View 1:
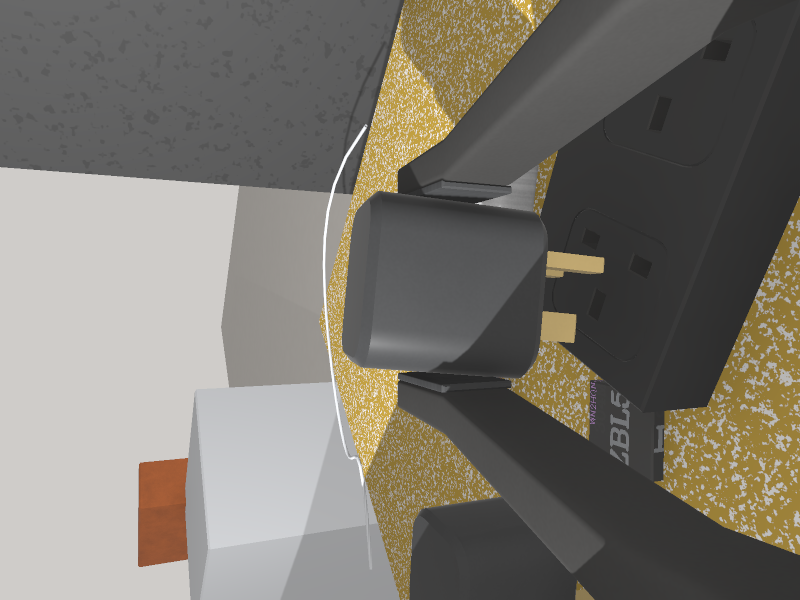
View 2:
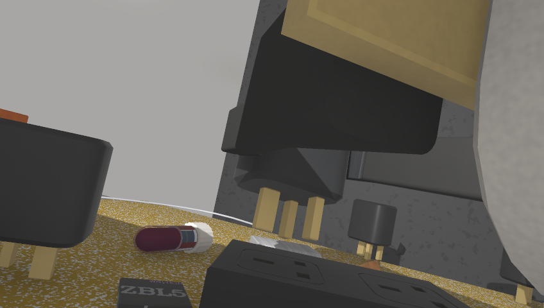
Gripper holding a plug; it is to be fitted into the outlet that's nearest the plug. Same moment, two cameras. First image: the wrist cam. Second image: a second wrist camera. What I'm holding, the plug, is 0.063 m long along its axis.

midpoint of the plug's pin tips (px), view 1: x=575, y=302
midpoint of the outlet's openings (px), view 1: x=603, y=281
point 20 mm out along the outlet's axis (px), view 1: x=548, y=280
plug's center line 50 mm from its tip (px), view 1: x=403, y=284
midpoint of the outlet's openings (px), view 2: x=280, y=264
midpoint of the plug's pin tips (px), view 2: x=277, y=234
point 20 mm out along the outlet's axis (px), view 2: x=289, y=219
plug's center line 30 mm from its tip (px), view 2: x=290, y=167
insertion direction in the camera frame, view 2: [-0.20, 0.98, -0.09]
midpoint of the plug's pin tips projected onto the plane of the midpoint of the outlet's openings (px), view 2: x=271, y=265
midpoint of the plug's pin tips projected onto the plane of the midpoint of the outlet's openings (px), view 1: x=611, y=302
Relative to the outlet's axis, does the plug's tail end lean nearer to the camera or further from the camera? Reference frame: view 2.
further
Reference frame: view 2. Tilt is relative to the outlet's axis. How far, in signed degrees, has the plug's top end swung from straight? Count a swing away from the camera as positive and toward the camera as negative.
+12.5°
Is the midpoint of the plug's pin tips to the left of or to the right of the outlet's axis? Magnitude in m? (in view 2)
left, 0.0038 m
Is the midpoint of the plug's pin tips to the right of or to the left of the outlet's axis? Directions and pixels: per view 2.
left
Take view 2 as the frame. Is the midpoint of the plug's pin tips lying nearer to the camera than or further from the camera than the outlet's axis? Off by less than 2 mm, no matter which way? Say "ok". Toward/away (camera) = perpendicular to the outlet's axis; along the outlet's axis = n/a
nearer
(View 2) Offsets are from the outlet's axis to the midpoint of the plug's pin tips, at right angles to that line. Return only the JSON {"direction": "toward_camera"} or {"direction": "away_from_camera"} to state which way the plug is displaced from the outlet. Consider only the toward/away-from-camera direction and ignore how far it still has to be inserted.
{"direction": "toward_camera"}
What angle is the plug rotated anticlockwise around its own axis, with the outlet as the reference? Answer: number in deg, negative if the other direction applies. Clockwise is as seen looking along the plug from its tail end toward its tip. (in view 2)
25.1
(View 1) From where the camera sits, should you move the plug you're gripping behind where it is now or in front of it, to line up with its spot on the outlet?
Behind
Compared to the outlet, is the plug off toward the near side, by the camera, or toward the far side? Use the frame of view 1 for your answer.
Toward the near side, 3.6 mm.
